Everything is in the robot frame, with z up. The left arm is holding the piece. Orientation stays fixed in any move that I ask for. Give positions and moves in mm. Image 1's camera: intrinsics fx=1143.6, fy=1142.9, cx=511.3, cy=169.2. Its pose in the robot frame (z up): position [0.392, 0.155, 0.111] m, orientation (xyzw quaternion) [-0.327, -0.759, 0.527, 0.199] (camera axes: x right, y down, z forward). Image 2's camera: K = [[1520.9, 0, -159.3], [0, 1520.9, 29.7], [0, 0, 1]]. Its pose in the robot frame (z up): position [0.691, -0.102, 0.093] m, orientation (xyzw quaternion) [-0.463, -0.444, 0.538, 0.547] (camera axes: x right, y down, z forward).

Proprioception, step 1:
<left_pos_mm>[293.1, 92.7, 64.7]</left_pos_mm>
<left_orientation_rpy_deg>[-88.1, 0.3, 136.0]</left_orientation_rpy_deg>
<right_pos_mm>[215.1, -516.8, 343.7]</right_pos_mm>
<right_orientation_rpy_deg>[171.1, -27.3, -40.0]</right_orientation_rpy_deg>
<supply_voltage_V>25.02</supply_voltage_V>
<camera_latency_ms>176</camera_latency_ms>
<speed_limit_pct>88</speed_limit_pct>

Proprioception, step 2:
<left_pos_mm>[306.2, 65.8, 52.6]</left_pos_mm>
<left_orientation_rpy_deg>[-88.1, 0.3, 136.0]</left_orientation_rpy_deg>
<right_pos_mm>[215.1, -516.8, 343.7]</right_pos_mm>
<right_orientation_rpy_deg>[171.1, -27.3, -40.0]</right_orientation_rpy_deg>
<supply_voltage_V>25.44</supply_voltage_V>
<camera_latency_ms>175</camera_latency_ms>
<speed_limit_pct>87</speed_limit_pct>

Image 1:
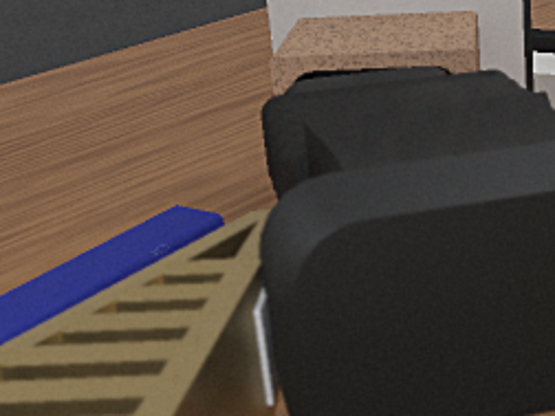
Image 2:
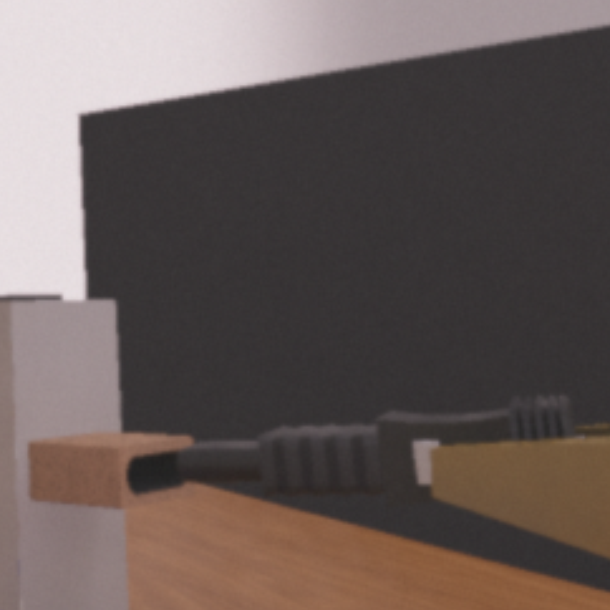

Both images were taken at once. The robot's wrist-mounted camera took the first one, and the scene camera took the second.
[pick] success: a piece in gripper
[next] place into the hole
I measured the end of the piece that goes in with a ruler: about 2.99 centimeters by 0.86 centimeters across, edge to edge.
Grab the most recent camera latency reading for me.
175 ms
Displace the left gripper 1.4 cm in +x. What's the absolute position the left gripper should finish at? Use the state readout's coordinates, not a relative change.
[320.2, 65.8, 52.6]
